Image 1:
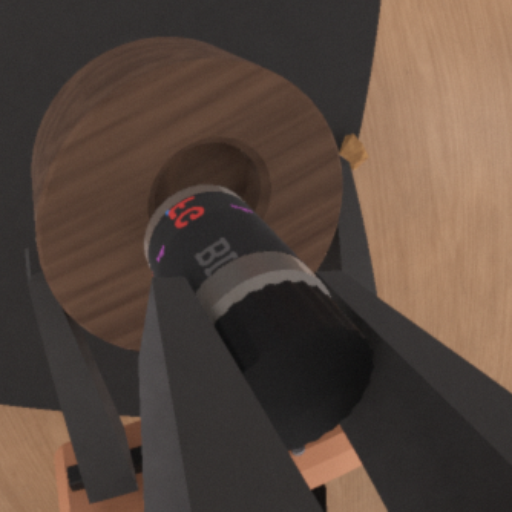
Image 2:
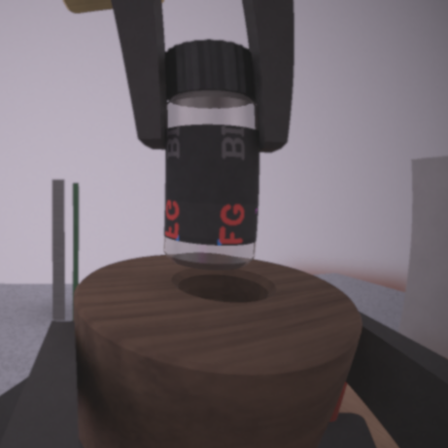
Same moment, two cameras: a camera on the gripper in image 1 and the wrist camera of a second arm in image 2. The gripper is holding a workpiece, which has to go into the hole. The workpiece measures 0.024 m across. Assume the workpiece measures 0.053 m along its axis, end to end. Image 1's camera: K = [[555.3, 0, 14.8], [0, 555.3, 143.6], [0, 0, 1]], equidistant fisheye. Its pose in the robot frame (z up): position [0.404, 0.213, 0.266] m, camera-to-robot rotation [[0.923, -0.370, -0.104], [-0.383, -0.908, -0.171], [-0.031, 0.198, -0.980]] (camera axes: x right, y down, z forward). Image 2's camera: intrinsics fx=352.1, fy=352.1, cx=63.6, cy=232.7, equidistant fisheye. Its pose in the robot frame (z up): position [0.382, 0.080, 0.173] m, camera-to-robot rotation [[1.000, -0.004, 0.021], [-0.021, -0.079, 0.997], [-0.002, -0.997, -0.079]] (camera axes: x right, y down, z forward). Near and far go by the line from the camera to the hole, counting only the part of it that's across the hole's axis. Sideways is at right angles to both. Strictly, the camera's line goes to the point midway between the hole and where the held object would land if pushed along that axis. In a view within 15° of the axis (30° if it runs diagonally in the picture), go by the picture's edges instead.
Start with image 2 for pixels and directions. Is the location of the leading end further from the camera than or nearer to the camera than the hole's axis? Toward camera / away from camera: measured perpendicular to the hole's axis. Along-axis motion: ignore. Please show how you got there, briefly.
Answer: Image 2: leading end at [208, 260], hole at [224, 282]
Image 1: leading end at [196, 234], hole at [211, 200]
Let g be the gap along the axis, d the offset away from image 2's camera, and s the offset to the right in image 2
s ≈ -4.8 mm
In image 2 it looks 5.1 mm out along the axis: 0.95 g + 0.31 d + 0.01 s = 5.1
In image 1 it looks 3.6 mm out along the axis: 0.52 g - 0.59 d + 0.62 s = 3.6
Solving: g = 7.0 mm, d = -4.9 mm
Answer: nearer
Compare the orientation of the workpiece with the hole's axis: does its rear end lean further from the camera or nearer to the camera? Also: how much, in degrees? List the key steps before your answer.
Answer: If it were straight, the workpiece would be seen about 75° from end-on
It's seen about 77° from end-on
Its rear end leans 77 - 75 = 2° further from the camera, so its leading end points nearer to the camera
Answer: 2 degrees further
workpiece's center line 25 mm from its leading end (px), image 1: [237, 294]
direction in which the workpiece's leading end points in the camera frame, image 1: [0.01, -0.27, 0.96]
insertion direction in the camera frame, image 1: [0.00, -0.31, 0.95]
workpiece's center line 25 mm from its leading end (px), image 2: [212, 161]
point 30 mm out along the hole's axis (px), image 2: [231, 170]
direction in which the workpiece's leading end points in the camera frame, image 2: [0.01, 0.99, 0.16]
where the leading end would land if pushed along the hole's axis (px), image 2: [206, 286]
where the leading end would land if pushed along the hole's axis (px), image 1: [187, 220]
